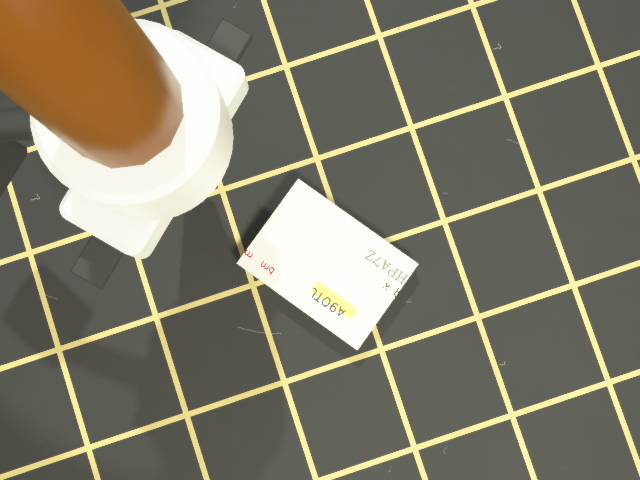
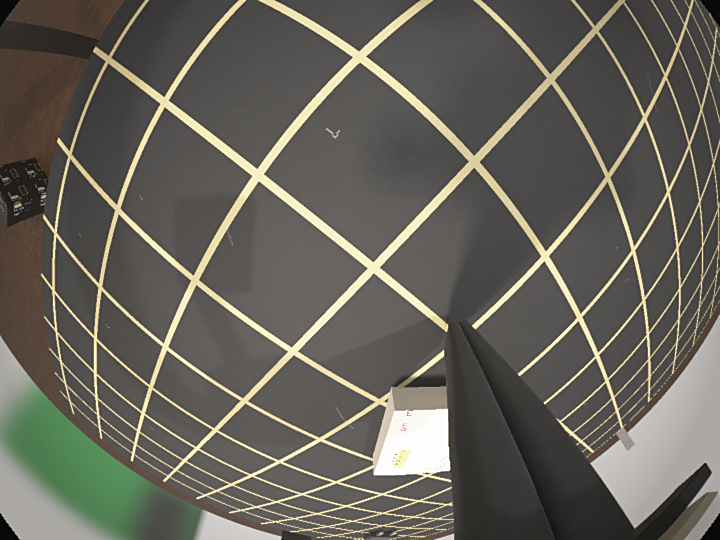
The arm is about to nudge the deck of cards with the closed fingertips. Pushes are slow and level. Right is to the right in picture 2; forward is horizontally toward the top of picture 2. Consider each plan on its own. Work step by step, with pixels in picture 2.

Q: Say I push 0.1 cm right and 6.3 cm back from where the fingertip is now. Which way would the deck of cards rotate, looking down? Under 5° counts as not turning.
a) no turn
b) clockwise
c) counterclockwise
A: Center of mass: [426, 437]
Path: [455, 334] to [433, 417]
The line of the push goes through the center of mass.
That leaves almost no lever to turn it.
Answer: a

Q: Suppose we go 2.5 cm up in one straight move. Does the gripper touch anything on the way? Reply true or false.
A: Path of the gripper's tip: [455, 334] to [474, 373]
Height above the table: 0.9 cm to 3.4 cm
Nothing is in the way.
Answer: false

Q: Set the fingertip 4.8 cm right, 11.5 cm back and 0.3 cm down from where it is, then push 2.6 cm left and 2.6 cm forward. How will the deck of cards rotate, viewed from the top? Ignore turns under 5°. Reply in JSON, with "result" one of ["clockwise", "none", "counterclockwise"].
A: Center of mass: [426, 437]
Path: [478, 445] to [454, 432]
Looking along the push, its line passes 1.3 cm right of the center of mass.
Pushing on the right turns it counterclockwise.
Answer: {"result": "counterclockwise"}

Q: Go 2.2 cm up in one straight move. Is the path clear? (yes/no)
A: Path of the gripper's tip: [455, 334] to [471, 367]
Height above the table: 0.9 cm to 3.1 cm
Nothing is in the way.
Answer: yes

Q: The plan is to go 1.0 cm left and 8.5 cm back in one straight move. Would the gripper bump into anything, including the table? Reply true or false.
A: Path of the gripper's tip: [455, 334] to [410, 439]
Height above the table: 0.9 cm to 0.9 cm
After 3.7 cm, a finger hits the deck of cards at [426, 410].
Answer: true

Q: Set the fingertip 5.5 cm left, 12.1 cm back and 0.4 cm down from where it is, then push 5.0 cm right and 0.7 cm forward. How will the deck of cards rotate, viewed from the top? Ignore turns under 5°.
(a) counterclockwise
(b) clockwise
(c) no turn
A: Center of mass: [426, 437]
Path: [342, 460] to [411, 453]
Looking along the push, its line passes 2.7 cm right of the center of mass.
Pushing on the right turns it counterclockwise.
Answer: a
